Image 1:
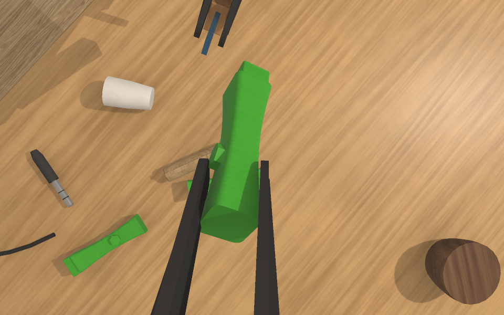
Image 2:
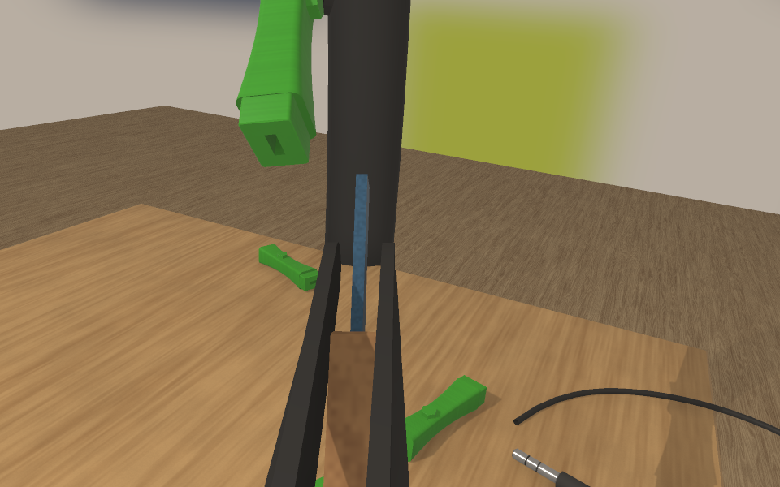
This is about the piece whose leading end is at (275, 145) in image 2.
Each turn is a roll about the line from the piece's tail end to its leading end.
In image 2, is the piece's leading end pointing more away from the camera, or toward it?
toward
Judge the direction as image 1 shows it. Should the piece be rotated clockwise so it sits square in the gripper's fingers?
no
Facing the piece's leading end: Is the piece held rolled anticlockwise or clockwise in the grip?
anticlockwise
